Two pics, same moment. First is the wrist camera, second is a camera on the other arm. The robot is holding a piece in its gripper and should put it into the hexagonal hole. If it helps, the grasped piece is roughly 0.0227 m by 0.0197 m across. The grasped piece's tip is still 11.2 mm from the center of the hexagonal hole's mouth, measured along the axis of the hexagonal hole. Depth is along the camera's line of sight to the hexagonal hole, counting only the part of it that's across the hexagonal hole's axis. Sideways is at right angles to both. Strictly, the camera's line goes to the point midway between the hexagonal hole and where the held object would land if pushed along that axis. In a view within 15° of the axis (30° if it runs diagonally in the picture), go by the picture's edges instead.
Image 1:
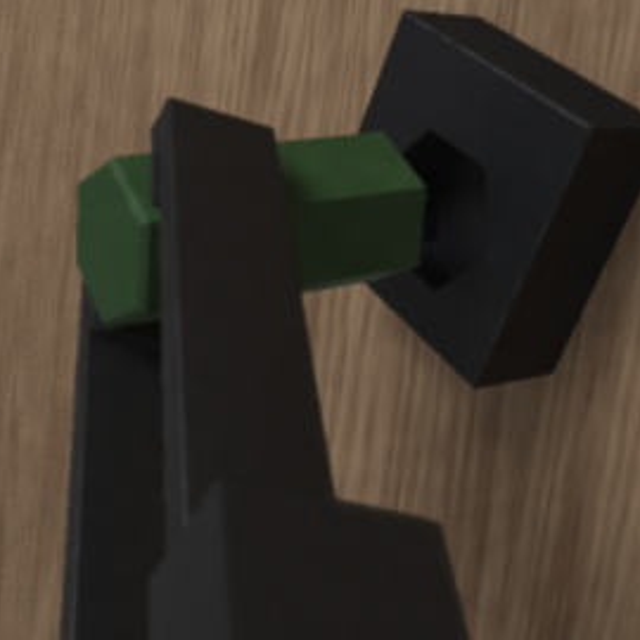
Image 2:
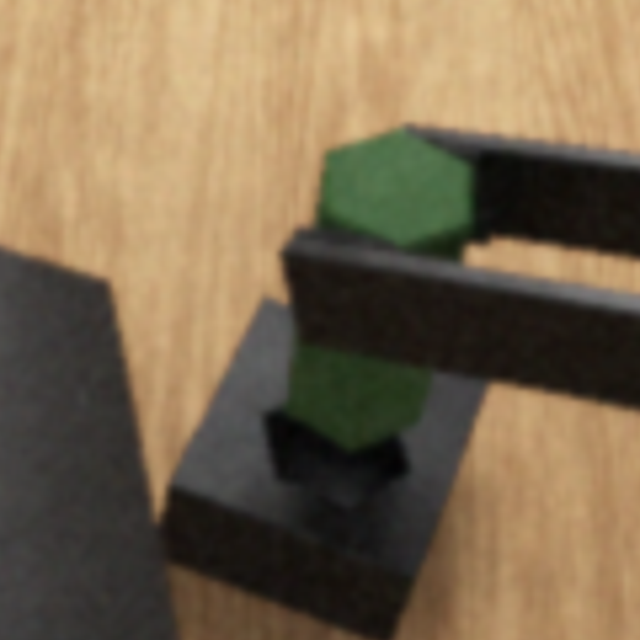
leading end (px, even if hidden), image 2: (353, 390)
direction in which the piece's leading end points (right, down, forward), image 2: [0.03, 0.66, 0.75]
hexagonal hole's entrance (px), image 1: (431, 209)
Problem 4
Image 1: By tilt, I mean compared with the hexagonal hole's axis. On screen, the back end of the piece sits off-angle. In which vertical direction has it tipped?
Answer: Down
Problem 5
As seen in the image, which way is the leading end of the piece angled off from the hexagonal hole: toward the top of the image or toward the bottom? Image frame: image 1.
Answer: top
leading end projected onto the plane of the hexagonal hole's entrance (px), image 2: (338, 438)
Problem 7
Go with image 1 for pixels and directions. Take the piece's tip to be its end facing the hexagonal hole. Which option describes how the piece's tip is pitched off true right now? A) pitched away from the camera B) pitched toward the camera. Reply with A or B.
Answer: B
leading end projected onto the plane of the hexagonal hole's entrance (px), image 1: (434, 204)
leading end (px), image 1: (380, 206)
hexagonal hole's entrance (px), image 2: (336, 443)
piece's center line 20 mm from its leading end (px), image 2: (372, 304)
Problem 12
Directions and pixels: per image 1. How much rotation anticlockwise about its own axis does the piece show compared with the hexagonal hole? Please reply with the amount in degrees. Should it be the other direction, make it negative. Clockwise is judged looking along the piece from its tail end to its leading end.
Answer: -13
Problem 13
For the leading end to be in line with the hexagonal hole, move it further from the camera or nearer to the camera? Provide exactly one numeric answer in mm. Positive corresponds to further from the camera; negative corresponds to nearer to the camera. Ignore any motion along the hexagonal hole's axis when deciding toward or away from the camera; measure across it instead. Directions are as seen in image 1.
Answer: 0.6
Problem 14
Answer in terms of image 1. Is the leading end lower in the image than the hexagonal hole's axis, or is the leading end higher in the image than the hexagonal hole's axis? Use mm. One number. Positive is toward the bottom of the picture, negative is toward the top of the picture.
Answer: -0.8
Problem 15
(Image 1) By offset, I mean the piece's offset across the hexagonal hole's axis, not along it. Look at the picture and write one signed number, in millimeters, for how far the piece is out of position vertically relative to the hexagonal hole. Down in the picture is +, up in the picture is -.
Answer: -0.8 mm
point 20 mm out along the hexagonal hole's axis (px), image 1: (332, 214)
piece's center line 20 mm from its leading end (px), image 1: (267, 222)
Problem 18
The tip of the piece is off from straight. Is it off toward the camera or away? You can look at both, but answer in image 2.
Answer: away
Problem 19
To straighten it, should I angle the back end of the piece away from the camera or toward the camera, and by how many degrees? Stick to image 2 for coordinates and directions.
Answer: Away from the camera, 5 degrees
